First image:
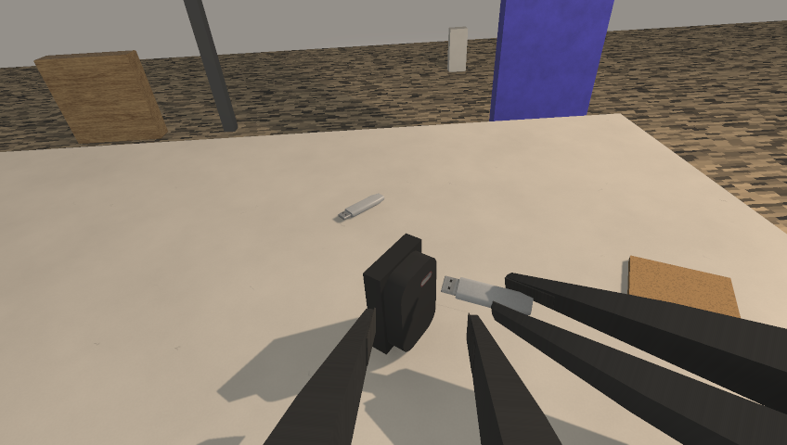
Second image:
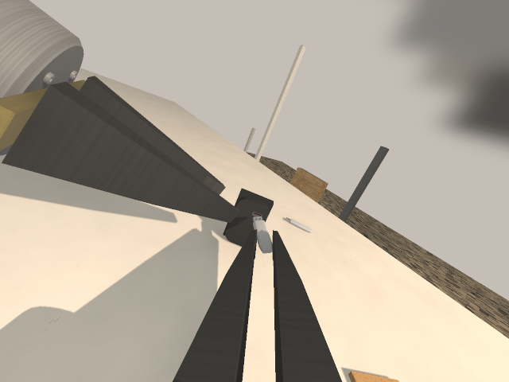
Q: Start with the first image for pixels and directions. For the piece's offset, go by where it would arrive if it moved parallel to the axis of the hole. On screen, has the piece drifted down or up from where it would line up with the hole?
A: Up
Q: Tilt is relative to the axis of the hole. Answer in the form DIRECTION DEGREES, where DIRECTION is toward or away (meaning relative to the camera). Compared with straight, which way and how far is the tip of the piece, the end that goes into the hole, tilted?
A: toward 16
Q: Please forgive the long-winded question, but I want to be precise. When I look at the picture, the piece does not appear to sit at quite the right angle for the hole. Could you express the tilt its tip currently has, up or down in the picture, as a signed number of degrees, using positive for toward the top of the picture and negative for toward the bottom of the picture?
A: -9°
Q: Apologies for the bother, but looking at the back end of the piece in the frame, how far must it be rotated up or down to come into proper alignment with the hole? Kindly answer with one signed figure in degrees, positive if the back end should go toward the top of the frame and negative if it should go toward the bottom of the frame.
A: -9°
